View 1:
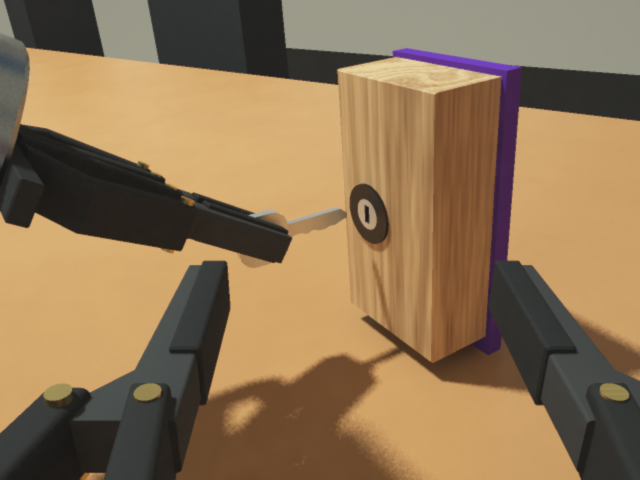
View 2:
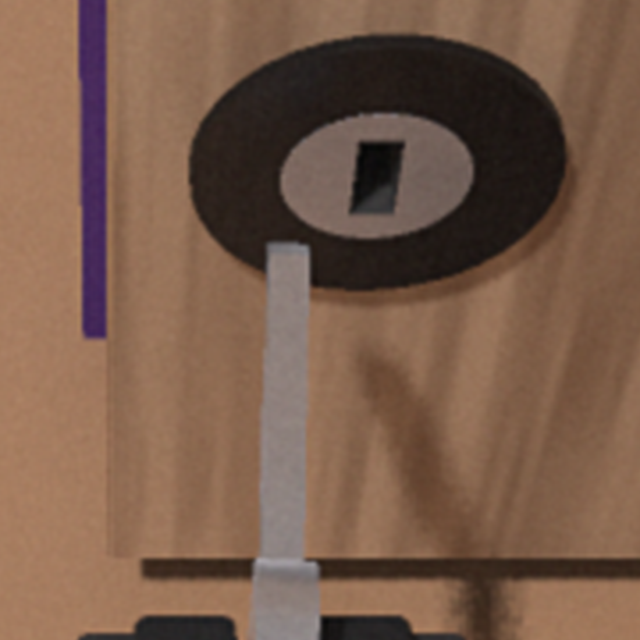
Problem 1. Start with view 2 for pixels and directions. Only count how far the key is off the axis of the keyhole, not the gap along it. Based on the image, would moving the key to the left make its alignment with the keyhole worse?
Yes
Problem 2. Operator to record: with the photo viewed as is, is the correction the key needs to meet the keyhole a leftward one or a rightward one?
Rightward
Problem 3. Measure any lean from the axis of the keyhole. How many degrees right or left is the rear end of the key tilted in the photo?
3° left.
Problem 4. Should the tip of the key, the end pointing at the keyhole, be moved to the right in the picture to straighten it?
No
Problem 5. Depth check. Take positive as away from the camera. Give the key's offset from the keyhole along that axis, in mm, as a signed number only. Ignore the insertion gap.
-0.8
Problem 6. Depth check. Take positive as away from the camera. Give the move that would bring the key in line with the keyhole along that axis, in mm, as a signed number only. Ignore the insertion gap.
+0.8
